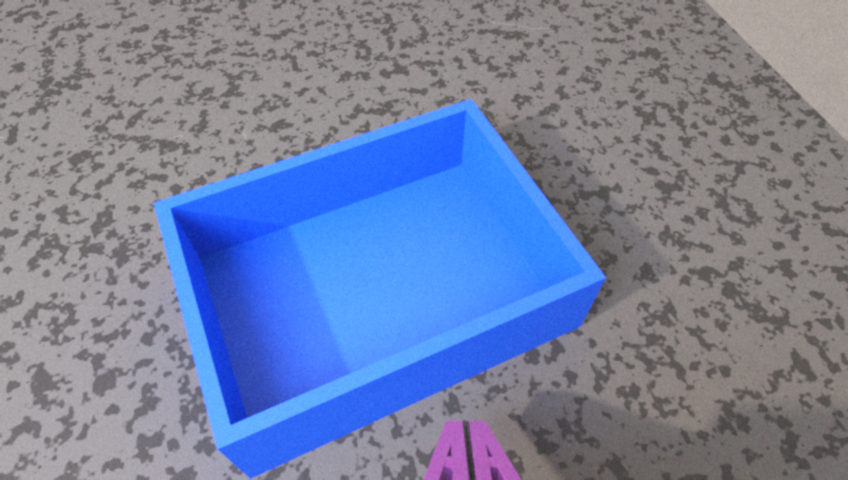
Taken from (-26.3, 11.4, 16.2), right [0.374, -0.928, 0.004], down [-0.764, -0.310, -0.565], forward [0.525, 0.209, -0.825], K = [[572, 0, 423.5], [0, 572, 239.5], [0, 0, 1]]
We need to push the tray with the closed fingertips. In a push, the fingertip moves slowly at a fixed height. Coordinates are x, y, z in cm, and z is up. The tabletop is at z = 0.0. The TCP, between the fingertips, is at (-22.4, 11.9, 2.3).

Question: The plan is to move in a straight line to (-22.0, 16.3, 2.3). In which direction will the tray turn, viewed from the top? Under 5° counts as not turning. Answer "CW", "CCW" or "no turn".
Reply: CW

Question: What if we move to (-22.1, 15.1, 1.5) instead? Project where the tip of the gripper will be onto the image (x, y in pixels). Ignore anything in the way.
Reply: (353, 387)

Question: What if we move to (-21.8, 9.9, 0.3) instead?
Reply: (537, 464)

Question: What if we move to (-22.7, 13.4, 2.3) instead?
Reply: (401, 422)
